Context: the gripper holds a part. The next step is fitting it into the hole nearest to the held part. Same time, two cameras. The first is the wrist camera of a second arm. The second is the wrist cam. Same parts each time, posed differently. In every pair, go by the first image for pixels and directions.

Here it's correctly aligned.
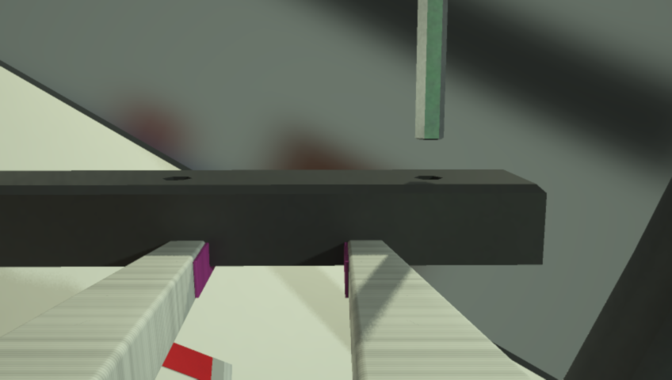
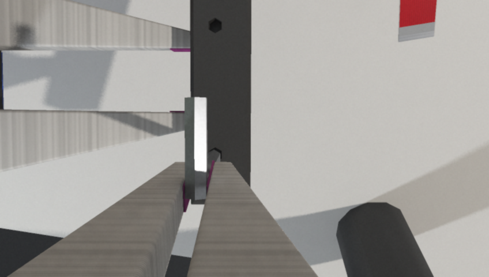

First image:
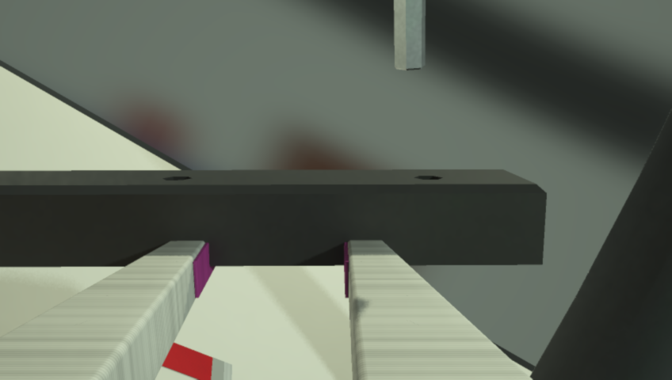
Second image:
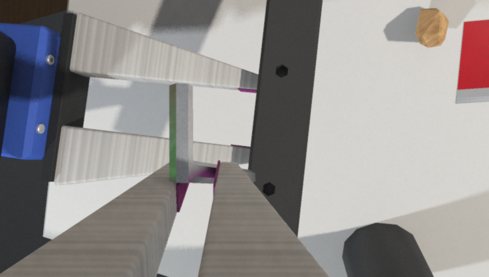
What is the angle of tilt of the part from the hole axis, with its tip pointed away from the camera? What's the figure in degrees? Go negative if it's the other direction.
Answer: 11

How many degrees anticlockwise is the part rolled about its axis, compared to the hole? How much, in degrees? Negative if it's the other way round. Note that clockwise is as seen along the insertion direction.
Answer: 8

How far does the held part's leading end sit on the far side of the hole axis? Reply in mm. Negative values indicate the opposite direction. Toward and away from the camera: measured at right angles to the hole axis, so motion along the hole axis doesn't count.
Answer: -8.0

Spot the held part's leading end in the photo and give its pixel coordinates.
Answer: [409, 68]

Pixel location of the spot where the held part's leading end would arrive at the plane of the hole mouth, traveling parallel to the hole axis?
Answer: [407, 183]

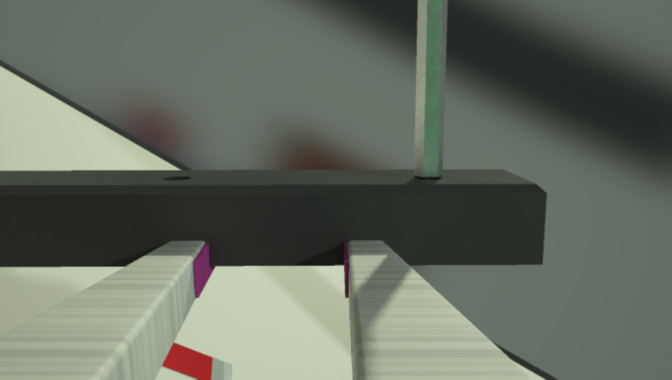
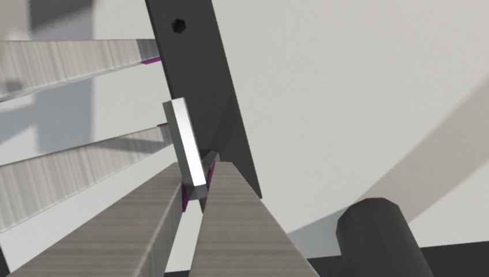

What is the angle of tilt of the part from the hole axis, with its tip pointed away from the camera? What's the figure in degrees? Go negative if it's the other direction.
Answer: 0

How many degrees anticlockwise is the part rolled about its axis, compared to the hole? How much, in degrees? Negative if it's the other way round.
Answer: 0

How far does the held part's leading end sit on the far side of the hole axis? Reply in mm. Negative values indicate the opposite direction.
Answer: -0.1

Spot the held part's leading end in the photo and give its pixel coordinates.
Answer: [428, 177]

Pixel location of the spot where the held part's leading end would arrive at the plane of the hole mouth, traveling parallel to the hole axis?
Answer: [428, 177]

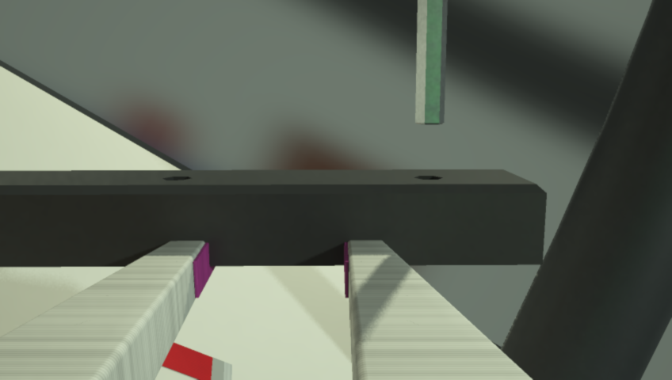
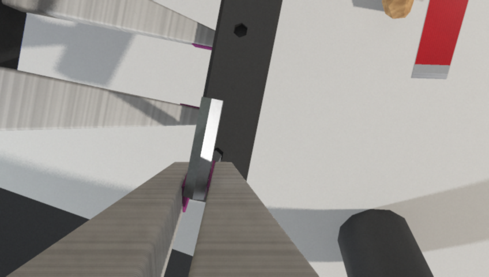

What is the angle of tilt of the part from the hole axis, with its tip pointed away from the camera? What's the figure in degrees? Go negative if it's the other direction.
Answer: 0

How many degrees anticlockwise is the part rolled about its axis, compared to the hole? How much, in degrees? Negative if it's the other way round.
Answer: 0

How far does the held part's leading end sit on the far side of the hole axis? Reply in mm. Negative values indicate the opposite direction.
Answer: 0.0

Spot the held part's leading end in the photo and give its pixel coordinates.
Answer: [429, 124]

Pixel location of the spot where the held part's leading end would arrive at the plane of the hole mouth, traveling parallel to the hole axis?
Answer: [428, 177]
